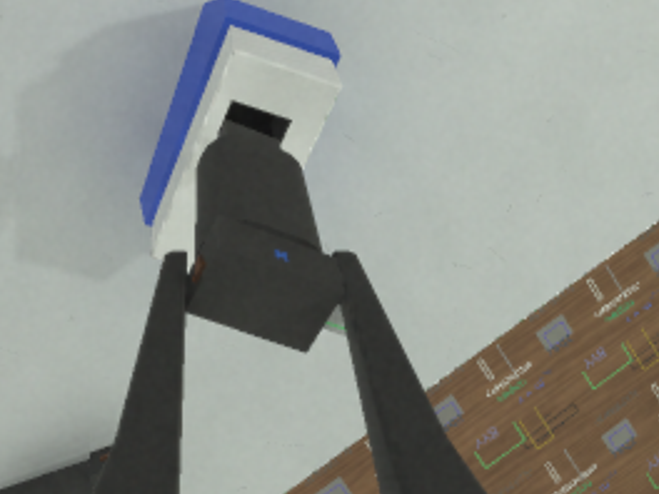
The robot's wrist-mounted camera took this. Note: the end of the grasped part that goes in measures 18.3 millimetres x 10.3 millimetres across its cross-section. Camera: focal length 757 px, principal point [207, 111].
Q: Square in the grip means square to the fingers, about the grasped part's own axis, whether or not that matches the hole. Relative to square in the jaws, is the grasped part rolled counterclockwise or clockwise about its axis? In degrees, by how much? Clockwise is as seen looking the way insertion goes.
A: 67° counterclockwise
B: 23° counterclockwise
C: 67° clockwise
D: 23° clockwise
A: D

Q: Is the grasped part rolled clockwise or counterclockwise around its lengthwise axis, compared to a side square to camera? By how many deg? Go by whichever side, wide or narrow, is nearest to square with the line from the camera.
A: clockwise, 31°

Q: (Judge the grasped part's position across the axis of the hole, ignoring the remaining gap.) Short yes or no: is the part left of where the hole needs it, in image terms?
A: Yes

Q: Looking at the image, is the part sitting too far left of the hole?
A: Yes

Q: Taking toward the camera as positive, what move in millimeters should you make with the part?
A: -1.8 mm

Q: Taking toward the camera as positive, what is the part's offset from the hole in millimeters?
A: 1.8 mm
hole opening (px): [254, 127]
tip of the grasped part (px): [245, 142]
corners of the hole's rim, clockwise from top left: [232, 102], [289, 121], [275, 150], [220, 133]
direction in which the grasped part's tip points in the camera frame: [-0.01, -0.42, 0.91]
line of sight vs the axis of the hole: 26°
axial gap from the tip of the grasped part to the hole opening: 13.5 mm
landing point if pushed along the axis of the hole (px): [243, 123]
